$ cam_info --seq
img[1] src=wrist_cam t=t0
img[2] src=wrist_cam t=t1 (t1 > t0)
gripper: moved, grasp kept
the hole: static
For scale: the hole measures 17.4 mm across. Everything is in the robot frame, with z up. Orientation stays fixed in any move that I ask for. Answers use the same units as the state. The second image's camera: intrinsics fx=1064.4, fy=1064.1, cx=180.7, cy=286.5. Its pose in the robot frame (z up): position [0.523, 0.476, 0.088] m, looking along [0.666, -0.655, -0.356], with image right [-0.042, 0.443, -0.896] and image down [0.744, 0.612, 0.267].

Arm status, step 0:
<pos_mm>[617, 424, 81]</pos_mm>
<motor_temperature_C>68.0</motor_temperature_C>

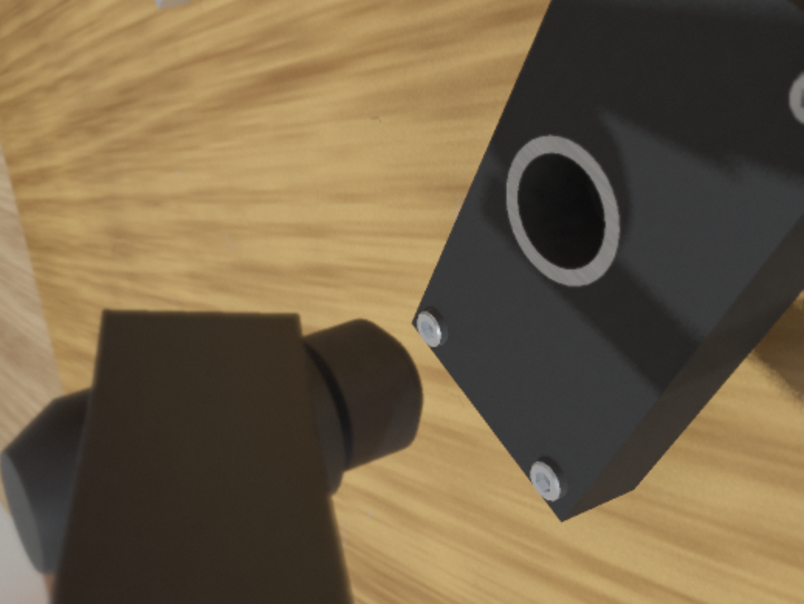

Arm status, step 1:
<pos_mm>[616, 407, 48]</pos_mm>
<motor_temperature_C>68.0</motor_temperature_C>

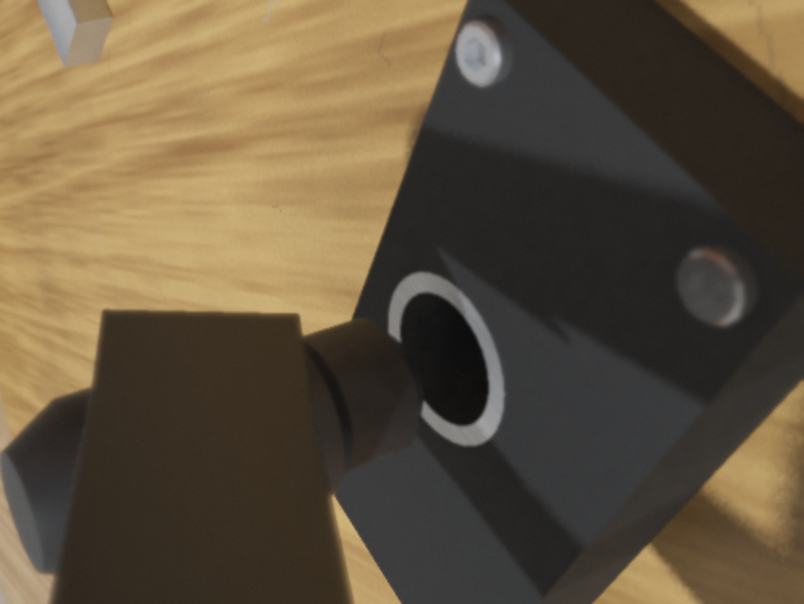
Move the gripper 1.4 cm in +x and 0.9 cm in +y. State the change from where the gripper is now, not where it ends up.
[14, 9, 0]

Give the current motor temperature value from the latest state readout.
68.0 C

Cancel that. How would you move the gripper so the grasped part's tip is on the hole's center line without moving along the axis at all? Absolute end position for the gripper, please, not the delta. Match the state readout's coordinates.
[616, 407, 48]
